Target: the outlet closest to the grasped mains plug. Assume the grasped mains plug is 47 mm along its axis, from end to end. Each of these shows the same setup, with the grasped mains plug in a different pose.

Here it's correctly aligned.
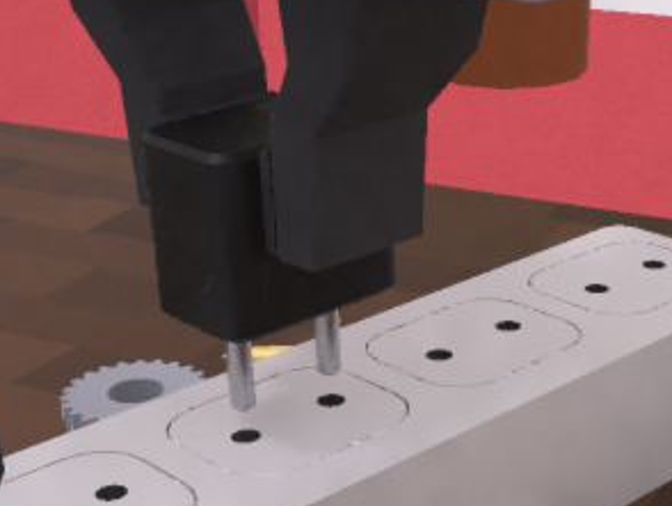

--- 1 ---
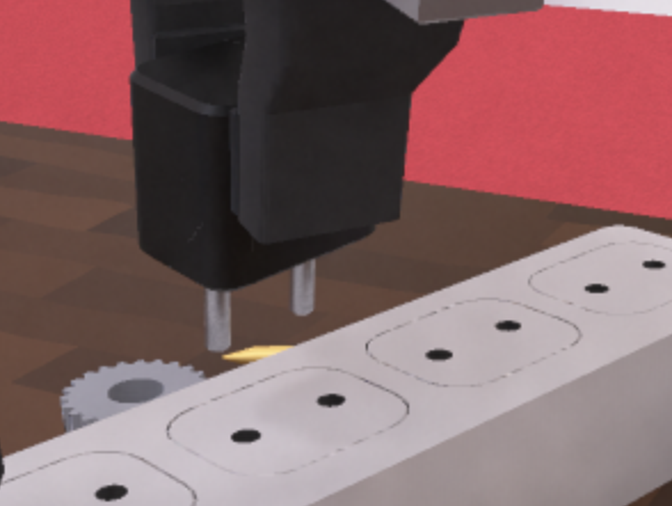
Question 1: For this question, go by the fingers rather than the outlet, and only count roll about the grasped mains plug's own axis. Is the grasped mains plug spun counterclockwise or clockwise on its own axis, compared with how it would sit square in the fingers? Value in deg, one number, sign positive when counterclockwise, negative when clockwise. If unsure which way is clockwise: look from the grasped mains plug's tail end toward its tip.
18.4

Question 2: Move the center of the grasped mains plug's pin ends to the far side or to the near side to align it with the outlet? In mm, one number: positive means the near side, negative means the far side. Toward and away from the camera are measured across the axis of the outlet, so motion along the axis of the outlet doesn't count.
4

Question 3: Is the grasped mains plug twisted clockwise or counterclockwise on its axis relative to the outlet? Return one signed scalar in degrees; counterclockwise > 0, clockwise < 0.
3.0
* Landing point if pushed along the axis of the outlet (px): (267, 409)

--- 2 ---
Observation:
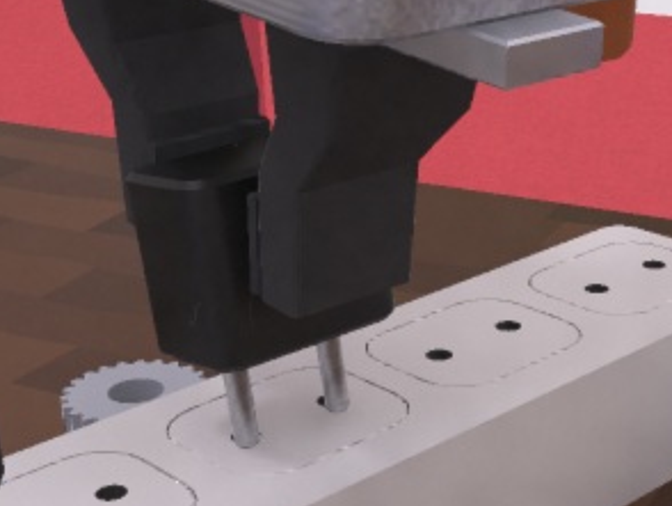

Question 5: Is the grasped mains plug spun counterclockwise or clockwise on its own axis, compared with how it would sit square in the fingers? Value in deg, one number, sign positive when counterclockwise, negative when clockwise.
0.1

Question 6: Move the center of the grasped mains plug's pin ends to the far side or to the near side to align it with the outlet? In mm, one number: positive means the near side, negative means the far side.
-5

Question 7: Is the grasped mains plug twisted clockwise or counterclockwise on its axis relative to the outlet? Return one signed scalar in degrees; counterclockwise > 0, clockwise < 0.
-3.3
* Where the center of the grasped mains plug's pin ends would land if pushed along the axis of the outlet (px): (294, 430)

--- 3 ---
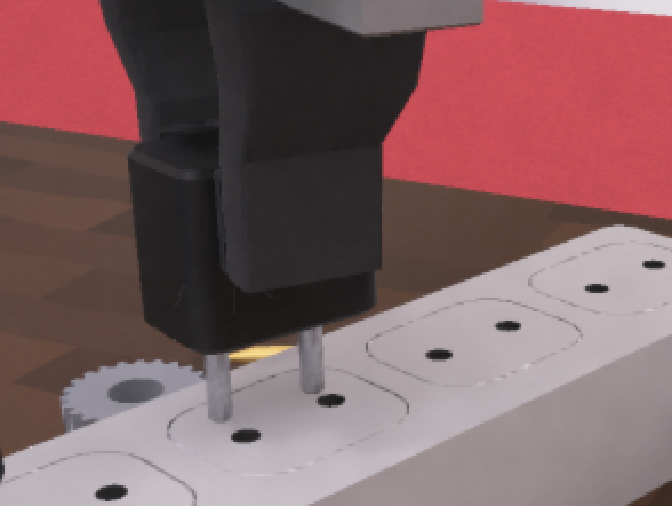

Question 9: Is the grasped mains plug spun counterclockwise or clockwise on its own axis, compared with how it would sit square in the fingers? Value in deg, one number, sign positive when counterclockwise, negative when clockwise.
10.4

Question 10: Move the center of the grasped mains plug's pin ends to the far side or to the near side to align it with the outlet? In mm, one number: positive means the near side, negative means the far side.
5

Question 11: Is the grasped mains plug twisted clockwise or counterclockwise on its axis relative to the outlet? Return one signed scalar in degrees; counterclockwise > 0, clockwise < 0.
-6.6
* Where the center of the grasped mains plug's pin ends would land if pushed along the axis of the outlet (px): (268, 406)

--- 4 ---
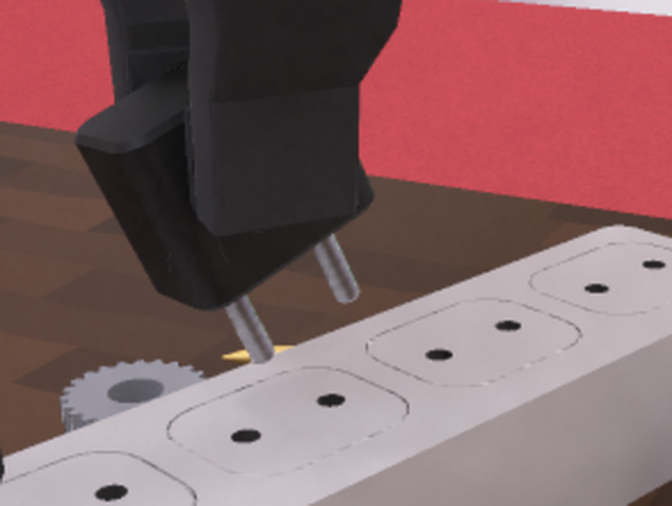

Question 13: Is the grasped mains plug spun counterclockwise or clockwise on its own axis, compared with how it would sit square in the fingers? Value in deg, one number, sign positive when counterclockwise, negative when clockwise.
11.9

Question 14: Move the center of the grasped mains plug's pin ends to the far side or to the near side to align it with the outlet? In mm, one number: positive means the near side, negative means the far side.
4

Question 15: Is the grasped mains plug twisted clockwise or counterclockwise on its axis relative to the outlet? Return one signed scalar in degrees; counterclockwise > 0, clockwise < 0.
-7.2
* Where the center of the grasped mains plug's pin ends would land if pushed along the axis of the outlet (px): (312, 405)

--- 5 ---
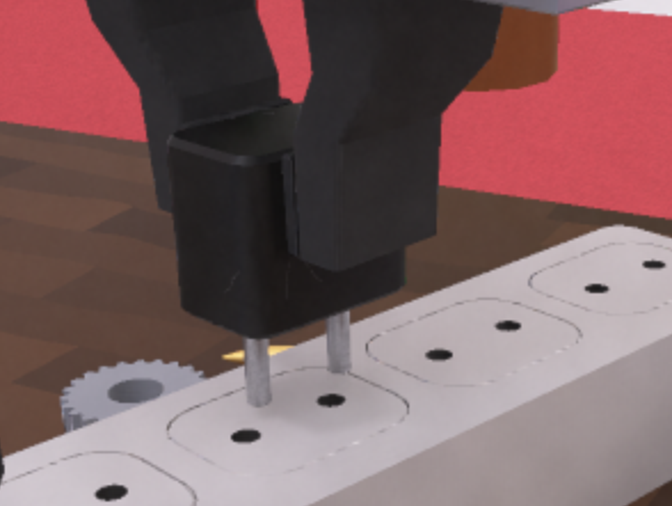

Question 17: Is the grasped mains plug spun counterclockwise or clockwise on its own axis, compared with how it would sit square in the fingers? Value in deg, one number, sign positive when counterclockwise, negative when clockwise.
0.0

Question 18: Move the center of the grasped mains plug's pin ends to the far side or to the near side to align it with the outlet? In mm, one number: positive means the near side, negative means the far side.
8

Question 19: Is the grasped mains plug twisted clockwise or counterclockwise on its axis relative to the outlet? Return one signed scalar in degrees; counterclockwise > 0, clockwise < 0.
1.9
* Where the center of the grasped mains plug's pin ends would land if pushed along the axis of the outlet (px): (301, 397)

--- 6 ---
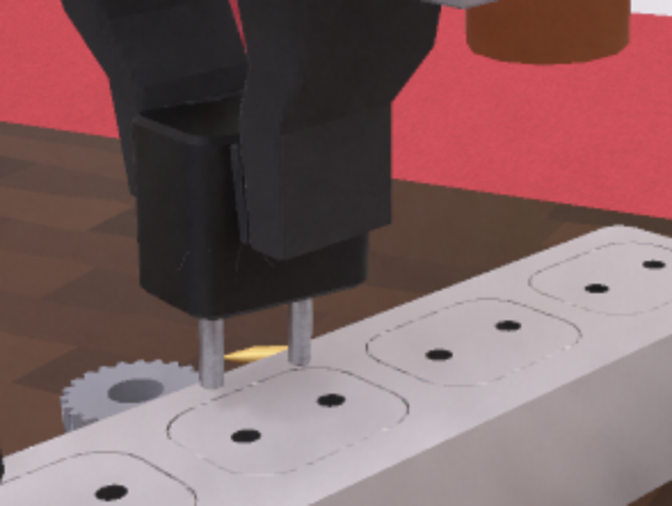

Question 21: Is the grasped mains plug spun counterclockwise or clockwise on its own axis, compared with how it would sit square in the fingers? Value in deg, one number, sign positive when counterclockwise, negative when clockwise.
0.0

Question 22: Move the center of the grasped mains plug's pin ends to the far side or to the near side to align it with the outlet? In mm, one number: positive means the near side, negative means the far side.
12

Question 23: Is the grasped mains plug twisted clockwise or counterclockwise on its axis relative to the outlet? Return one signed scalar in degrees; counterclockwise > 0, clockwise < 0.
-2.9
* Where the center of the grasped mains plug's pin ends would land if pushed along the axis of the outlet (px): (258, 391)

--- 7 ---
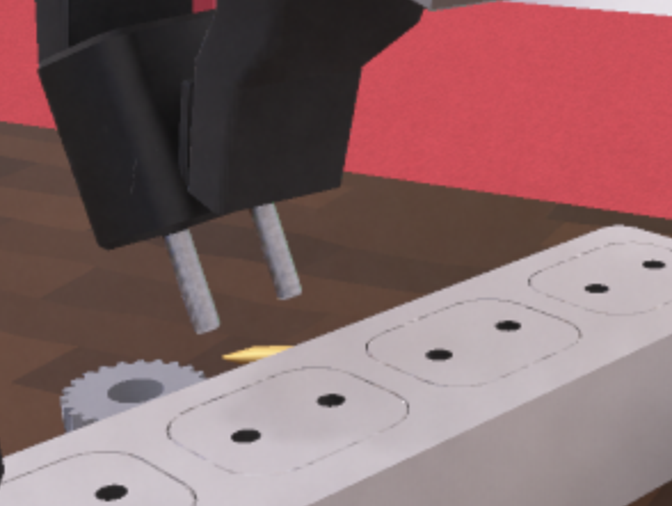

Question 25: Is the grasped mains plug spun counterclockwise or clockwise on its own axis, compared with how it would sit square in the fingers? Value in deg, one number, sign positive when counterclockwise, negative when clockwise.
13.2

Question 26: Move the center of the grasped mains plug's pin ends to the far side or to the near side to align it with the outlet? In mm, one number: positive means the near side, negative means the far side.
-4

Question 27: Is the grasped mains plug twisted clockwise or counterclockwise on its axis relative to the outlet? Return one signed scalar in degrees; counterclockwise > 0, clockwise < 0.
7.4
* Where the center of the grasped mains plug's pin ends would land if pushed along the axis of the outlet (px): (260, 430)
